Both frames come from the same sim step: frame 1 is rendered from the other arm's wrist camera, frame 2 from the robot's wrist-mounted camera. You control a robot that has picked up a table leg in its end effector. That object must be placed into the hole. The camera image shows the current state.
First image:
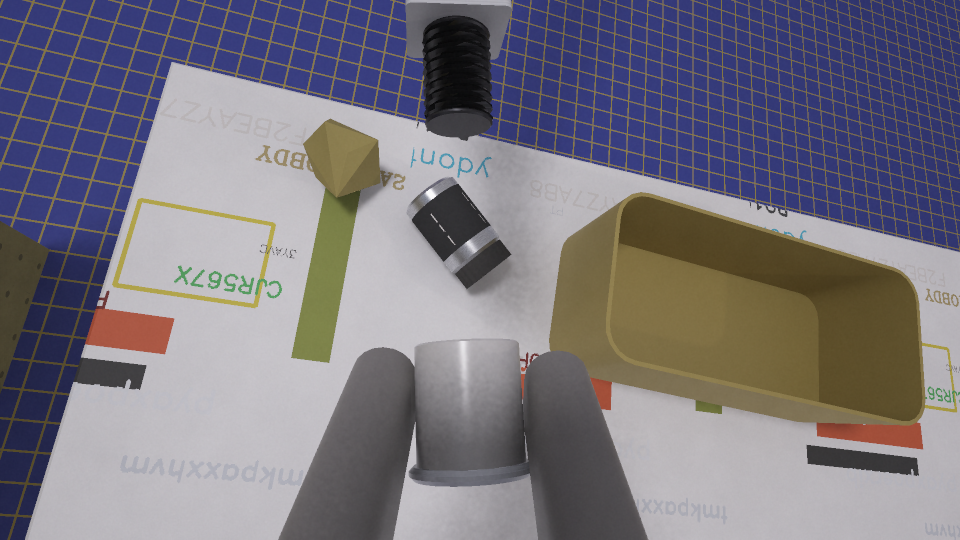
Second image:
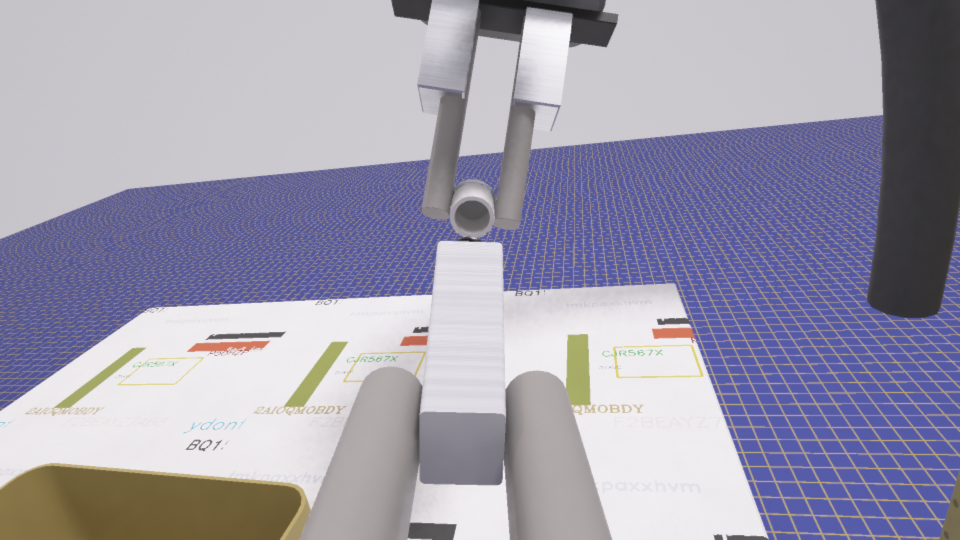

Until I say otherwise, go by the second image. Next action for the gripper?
Swing the table leg's rear end 6° to the far side, pivoting on its leading end. Then slide it straight in.
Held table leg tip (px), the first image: [459, 126]
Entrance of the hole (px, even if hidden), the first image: [466, 343]
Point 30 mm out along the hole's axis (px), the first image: [460, 206]
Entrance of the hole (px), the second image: [472, 217]
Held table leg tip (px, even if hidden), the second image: [470, 255]
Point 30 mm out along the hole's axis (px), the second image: [471, 239]
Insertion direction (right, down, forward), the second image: [0.00, -0.39, 0.92]
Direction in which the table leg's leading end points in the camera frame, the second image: [-0.01, -0.30, 0.95]
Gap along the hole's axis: 49.3 mm
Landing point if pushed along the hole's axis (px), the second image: [471, 217]
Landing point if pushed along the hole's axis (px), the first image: [468, 343]
